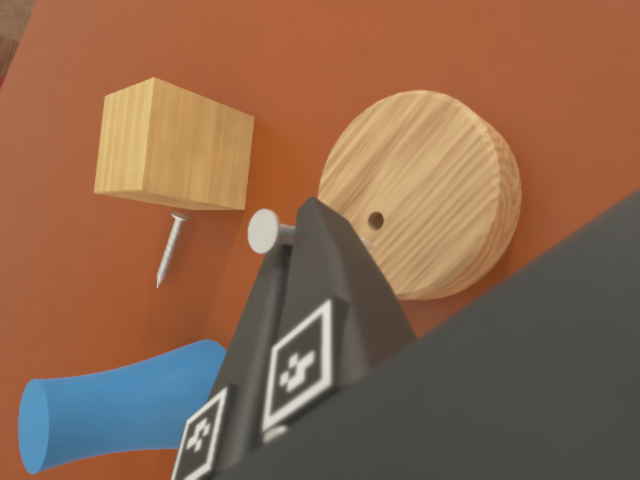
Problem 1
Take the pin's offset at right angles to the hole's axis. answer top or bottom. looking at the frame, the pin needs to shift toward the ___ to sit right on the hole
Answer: top

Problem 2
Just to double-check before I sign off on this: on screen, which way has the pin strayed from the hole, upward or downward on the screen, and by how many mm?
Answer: Downward, 8.8 mm

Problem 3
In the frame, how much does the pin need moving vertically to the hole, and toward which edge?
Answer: 8.8 mm, toward the top edge

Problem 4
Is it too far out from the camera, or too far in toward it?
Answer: Too far in toward the camera, 6.3 mm.

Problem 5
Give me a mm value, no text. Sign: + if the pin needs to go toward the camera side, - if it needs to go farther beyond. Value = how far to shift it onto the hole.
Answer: -6.3
